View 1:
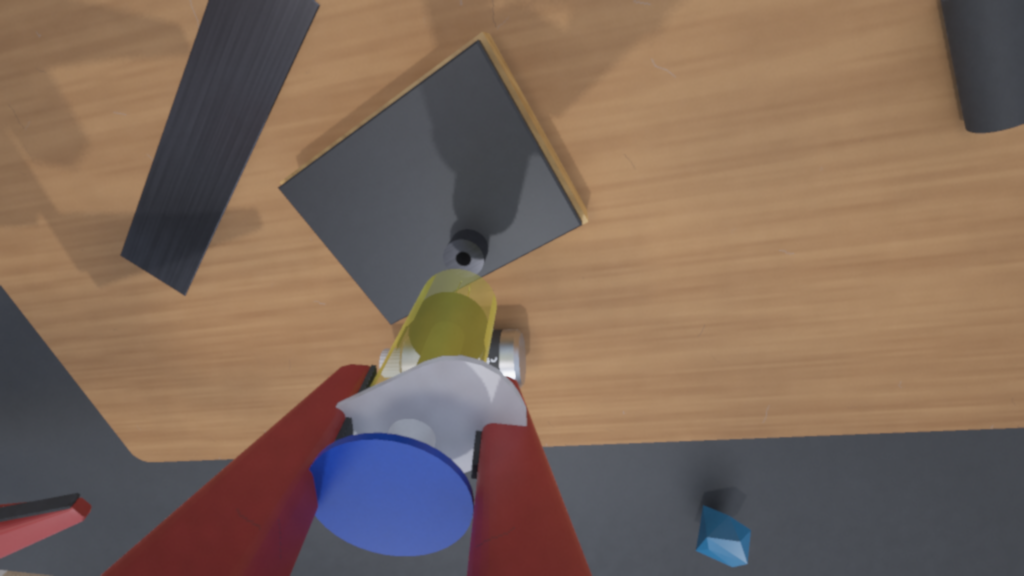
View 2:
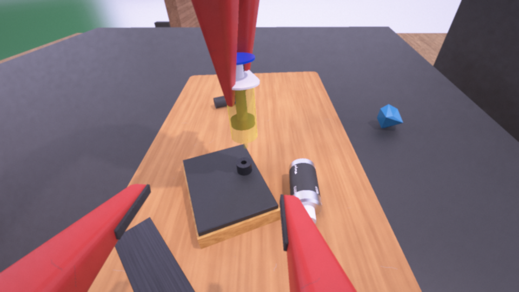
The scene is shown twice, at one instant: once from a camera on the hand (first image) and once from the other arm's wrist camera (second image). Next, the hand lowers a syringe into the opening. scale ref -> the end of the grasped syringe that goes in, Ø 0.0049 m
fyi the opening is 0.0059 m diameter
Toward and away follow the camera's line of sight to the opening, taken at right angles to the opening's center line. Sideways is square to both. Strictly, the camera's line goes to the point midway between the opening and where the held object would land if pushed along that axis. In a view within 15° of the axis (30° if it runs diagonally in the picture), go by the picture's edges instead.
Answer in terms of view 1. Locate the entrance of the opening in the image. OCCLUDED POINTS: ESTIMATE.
[463, 258]
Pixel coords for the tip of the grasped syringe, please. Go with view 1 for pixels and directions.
[464, 285]
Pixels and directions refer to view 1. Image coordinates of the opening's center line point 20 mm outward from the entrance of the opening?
[450, 283]
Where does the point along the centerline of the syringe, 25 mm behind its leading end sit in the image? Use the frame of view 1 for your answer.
[451, 323]
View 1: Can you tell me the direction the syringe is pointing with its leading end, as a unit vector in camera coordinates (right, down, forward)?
[0.06, -0.44, 0.90]
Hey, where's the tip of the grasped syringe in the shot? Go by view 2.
[245, 147]
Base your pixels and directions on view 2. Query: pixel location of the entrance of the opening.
[243, 162]
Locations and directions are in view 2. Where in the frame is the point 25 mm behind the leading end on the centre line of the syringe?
[243, 125]
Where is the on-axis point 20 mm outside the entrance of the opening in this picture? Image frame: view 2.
[242, 146]
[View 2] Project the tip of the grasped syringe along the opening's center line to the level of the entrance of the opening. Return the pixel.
[247, 160]
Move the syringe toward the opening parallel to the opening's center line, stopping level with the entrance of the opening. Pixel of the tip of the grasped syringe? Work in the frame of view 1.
[474, 265]
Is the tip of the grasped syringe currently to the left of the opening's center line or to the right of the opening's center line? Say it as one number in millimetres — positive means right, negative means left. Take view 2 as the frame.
3.4
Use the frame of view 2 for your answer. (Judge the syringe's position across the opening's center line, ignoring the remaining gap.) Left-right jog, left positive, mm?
3.4 mm
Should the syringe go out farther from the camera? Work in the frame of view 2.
No
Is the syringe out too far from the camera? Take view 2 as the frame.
Yes
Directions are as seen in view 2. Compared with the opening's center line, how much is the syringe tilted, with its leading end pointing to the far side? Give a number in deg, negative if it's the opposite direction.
-3
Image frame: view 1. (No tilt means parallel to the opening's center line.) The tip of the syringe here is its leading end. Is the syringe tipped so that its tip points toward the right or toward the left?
Its tip points toward the left.
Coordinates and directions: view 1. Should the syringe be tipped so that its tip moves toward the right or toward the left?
Its tip should move toward the right.
